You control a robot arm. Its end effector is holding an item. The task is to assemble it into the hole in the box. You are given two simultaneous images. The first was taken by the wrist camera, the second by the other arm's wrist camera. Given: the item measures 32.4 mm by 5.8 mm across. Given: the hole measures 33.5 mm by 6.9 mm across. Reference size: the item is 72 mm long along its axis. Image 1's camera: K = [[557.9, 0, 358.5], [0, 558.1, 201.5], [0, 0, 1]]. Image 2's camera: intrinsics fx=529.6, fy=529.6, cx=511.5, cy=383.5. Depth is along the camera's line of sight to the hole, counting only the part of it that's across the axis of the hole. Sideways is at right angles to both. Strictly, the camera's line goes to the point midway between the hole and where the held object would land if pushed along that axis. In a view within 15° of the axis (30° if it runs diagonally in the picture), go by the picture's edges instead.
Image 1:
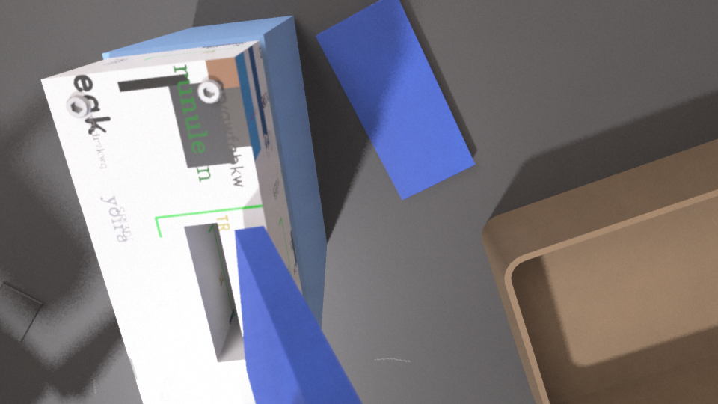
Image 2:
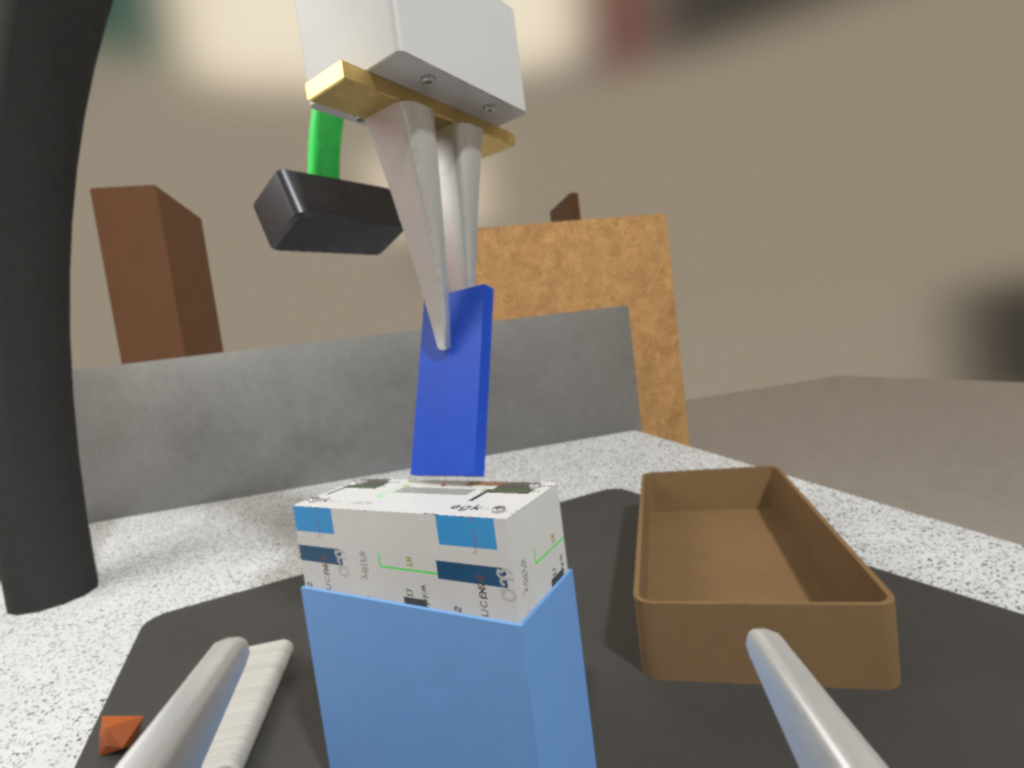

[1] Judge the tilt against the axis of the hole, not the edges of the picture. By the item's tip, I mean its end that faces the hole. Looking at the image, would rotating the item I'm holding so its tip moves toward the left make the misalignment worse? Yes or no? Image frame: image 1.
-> Yes
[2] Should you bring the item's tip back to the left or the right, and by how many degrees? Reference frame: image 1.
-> The right, 16.8°
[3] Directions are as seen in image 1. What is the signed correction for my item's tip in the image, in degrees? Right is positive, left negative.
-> 16.8°
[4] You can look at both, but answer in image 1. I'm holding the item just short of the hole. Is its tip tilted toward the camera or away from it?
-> Away from the camera.
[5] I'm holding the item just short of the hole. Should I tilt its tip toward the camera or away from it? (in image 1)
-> Toward the camera.
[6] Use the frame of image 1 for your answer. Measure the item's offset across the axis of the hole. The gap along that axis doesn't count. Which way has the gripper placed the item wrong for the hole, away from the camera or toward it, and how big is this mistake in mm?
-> Toward the camera, 3.7 mm.
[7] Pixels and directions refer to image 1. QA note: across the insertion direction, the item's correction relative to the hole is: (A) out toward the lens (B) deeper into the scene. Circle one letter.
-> B
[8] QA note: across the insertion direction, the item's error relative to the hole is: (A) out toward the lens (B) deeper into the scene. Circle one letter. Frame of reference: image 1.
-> A
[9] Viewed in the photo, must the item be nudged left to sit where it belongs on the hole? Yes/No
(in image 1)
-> Yes
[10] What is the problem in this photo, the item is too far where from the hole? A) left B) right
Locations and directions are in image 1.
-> B
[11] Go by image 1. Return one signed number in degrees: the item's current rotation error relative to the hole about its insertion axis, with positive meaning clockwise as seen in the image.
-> 6.6
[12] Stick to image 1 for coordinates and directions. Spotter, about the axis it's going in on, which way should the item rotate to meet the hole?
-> Counterclockwise
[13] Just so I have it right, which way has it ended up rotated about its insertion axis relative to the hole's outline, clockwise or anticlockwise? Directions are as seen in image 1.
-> Clockwise
